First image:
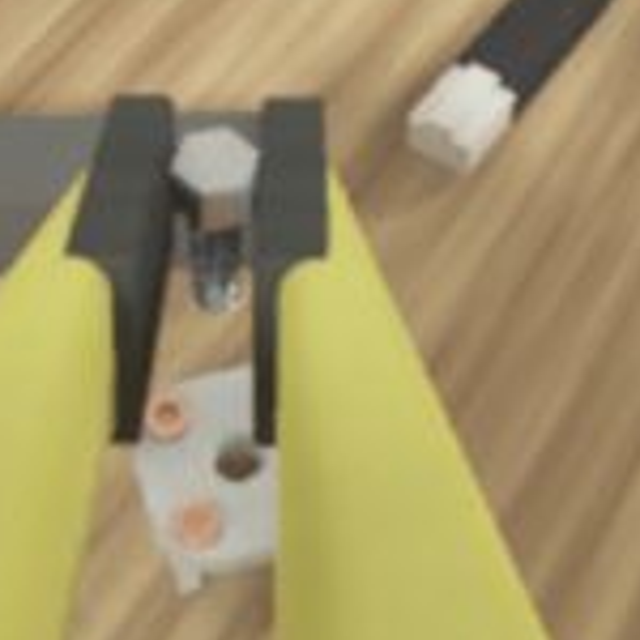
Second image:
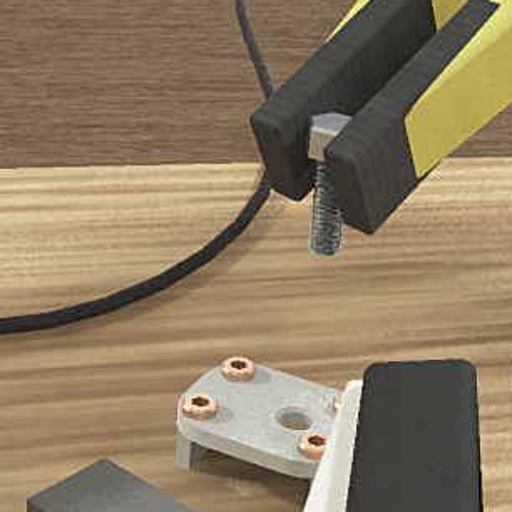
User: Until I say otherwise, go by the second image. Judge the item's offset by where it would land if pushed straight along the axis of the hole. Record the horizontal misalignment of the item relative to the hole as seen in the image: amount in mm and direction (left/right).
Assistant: 1.6 mm right
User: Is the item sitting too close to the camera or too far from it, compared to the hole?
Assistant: Too close
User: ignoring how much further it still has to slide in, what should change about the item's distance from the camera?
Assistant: make it farther
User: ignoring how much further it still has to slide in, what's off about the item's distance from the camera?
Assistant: it's too close
